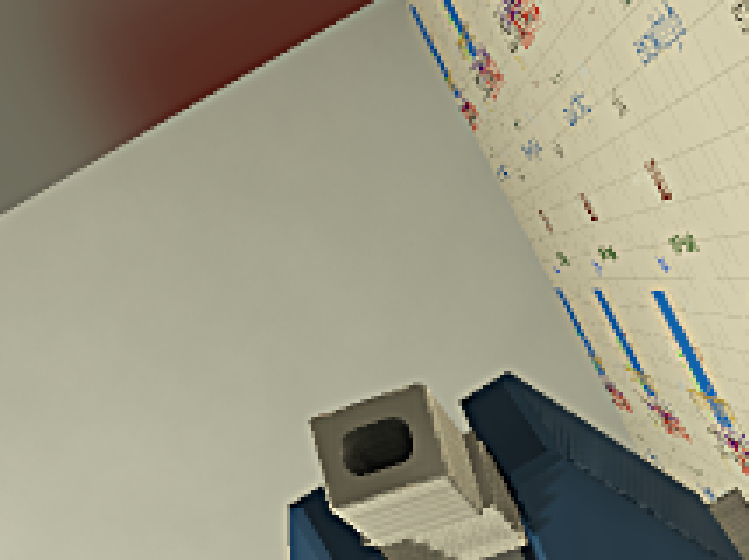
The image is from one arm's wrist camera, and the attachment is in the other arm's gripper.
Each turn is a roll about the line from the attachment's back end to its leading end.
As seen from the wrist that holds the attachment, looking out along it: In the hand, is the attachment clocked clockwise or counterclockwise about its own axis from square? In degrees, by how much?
16° counterclockwise
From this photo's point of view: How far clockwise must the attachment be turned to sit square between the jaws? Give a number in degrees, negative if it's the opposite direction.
-16
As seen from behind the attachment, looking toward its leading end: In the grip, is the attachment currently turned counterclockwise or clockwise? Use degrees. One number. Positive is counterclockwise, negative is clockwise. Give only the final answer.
16
